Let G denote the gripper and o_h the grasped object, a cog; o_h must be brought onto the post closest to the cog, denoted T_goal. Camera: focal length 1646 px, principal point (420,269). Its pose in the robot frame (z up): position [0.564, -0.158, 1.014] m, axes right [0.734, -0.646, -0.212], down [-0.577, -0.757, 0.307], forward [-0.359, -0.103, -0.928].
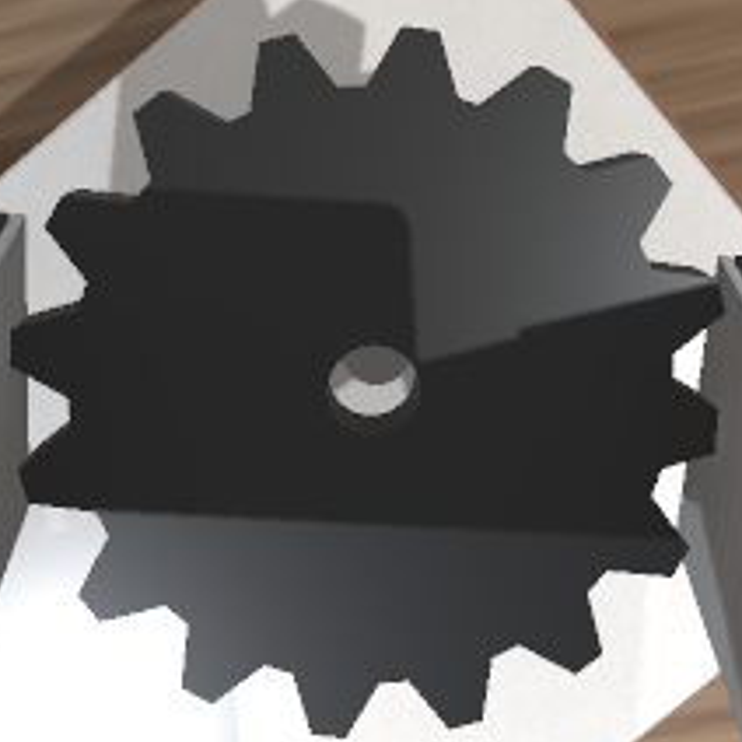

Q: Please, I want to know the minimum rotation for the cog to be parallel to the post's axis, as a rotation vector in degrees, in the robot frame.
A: [-1, -2, 0]
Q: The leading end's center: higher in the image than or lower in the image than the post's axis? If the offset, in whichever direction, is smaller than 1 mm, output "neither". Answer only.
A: neither
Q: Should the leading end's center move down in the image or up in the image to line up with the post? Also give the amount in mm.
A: 0.6 mm down
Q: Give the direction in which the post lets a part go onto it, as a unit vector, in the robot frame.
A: [-0.29, 0.00, -0.96]
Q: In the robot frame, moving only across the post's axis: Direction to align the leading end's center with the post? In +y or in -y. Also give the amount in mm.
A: 0.5 mm -y
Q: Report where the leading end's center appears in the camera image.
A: (371,372)
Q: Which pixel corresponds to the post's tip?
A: (376,350)
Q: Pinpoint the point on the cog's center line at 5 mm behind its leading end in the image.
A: (373,384)
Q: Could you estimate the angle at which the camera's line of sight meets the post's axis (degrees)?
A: 10.1
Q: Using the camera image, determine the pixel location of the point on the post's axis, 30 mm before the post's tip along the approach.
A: (368,432)
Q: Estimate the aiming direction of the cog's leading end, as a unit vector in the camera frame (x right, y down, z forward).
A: [-0.05, -0.12, 0.99]
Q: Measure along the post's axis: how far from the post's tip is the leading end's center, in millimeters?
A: Unclear from nearly end-on: probably 7 to 22 mm. A look from the side would help.
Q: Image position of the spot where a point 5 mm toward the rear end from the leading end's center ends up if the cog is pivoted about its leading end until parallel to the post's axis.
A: (370,385)
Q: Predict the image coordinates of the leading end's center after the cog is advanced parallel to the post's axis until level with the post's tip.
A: (374,343)
